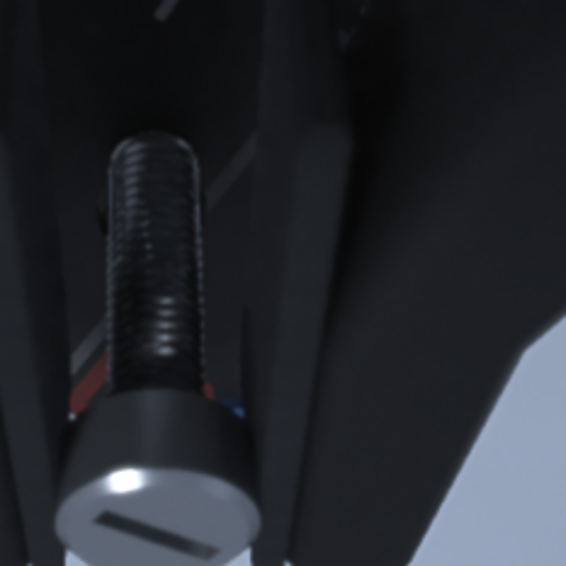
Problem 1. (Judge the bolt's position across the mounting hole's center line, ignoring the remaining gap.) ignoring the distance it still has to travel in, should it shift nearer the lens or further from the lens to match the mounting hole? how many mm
further from the lens, 3.7 mm
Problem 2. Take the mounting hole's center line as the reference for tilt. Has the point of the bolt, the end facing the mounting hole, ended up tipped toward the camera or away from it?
Toward the camera
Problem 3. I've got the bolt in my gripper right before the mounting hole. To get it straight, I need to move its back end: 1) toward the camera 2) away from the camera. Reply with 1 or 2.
1
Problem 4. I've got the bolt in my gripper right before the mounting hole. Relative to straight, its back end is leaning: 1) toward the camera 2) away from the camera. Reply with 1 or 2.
2
